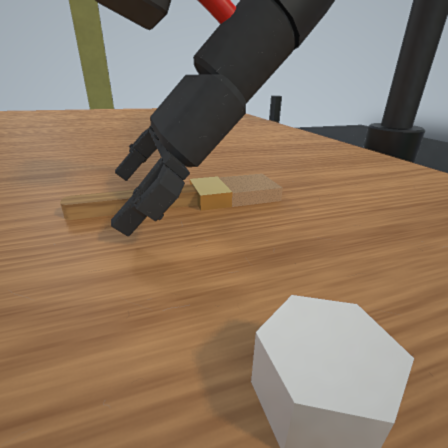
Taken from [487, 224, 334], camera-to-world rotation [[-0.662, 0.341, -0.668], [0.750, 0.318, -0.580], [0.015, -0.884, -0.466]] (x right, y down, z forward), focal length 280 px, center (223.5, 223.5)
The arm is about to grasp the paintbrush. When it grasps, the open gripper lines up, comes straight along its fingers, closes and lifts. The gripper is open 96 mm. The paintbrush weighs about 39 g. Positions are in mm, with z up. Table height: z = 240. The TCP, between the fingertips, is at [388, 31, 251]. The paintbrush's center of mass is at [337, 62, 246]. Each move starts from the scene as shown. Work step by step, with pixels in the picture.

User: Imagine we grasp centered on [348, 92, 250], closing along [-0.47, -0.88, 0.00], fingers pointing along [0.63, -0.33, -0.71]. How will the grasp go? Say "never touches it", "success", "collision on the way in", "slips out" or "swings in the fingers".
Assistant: Open fingertips: [194, 183] and [237, 235]
Their height above the table: 10 mm
Way in: a finger hits the paintbrush at [207, 178].
Answer: collision on the way in

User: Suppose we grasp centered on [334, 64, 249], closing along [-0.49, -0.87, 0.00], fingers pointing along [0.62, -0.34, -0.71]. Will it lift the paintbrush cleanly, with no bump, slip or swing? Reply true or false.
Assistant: Open fingertips: [187, 173] and [218, 214]
Their height above the table: 9 mm
Way in: clear.
The fingers overlap it by 10 mm from their tips.
Width at the pads: 40 mm
Once gripped, the pads press on it head-on.
Weight: about 39 g
Center of mass: [195, 194]
The pads can hold that.
Answer: true

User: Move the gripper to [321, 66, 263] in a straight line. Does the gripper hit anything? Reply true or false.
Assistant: Path of the gripper's tip: [120, 196] to [212, 171]
Height above the table: 11 mm to 23 mm
Nothing is in the way.
Answer: false
